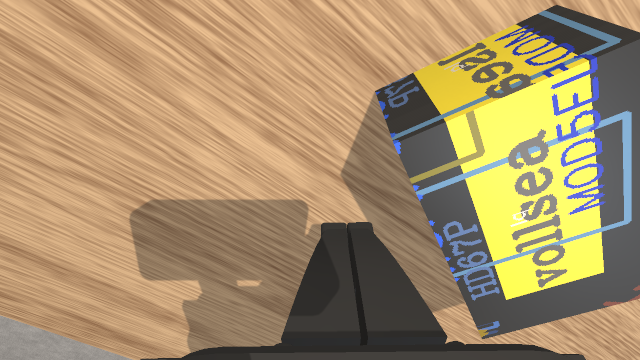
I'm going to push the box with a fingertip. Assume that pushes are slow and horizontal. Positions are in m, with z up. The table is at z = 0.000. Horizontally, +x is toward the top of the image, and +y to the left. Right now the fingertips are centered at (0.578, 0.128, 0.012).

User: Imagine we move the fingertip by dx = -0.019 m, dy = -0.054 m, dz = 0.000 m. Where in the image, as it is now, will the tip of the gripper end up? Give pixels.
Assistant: (484, 268)

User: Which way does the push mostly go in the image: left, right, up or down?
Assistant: right

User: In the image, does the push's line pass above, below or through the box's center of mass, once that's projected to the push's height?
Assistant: Below it

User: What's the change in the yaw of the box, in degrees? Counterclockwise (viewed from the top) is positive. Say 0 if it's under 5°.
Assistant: 25

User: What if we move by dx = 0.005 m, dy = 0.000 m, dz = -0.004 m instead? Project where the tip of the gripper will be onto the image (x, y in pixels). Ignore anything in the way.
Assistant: (345, 216)
